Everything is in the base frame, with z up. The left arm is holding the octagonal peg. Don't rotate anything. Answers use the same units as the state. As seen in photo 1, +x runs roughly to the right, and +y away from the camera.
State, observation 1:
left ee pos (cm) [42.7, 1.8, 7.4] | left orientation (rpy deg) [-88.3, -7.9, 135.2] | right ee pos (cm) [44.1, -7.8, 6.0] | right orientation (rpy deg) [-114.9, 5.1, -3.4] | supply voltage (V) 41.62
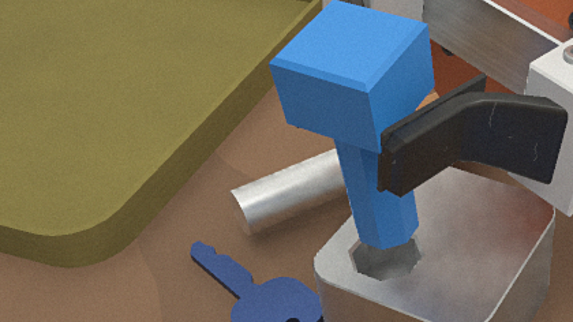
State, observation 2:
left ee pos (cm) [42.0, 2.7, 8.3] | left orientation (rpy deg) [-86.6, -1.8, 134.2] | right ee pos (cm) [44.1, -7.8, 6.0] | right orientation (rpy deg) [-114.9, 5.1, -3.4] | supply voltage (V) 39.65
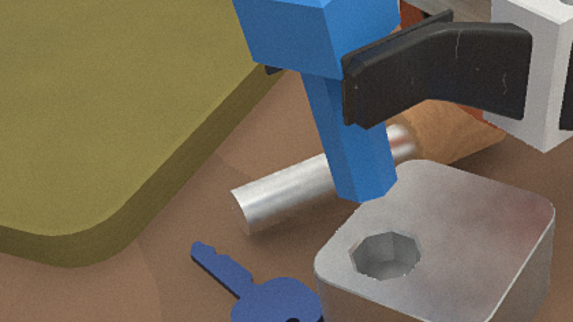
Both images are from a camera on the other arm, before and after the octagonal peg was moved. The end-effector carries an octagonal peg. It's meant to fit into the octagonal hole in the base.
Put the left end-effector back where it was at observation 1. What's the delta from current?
[0.7, -0.9, -0.9]
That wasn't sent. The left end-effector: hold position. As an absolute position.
[42.0, 2.7, 8.3]
